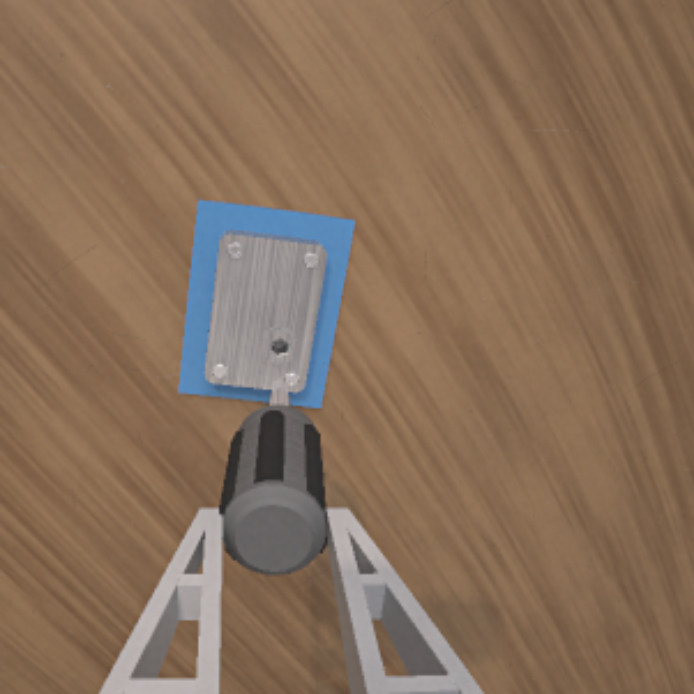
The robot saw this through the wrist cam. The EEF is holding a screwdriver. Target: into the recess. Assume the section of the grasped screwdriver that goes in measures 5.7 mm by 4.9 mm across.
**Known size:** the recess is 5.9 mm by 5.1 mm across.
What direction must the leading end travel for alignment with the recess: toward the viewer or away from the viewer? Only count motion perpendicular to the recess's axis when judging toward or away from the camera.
toward

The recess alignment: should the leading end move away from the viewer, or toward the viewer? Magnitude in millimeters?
1.9 mm toward

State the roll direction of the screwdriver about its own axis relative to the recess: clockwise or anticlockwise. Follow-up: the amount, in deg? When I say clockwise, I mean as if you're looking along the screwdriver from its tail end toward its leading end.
Hard to tell from this view: probably between 25° clockwise and 11° anticlockwise. I'd look again from closer, or from another side.

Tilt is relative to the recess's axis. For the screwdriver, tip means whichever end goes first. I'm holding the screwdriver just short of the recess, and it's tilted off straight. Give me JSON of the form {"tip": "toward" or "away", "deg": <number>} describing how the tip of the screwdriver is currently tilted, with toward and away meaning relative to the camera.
{"tip": "away", "deg": 4}

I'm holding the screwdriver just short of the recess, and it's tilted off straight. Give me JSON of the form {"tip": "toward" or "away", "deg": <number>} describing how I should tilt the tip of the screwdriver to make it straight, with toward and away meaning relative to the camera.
{"tip": "toward", "deg": 4}

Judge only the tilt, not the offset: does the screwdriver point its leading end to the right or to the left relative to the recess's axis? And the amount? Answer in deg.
4° right

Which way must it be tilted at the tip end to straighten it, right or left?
left

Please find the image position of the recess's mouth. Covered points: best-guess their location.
(279, 347)

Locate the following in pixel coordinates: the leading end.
(280, 386)

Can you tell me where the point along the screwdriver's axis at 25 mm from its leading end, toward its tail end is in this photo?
(279, 415)

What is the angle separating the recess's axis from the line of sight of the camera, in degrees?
20

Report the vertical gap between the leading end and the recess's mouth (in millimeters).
30.5

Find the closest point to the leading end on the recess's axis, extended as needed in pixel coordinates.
(285, 380)

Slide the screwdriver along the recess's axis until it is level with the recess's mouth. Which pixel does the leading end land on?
(275, 353)
